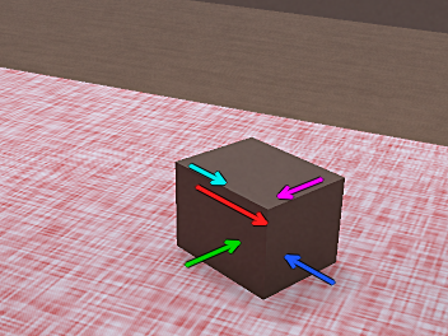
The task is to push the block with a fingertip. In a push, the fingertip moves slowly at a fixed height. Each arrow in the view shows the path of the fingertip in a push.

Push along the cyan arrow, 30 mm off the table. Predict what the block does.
It slides along with almost no turn.
